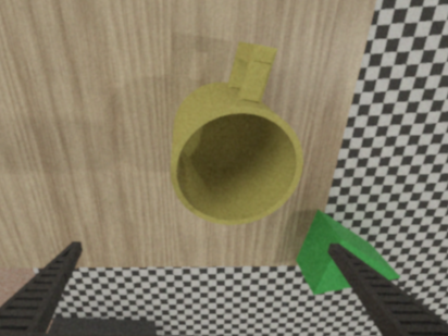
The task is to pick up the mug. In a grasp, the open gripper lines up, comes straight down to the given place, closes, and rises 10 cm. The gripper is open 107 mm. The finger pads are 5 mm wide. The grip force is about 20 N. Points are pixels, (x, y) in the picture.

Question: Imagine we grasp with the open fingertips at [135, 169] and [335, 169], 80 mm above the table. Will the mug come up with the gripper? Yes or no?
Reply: No
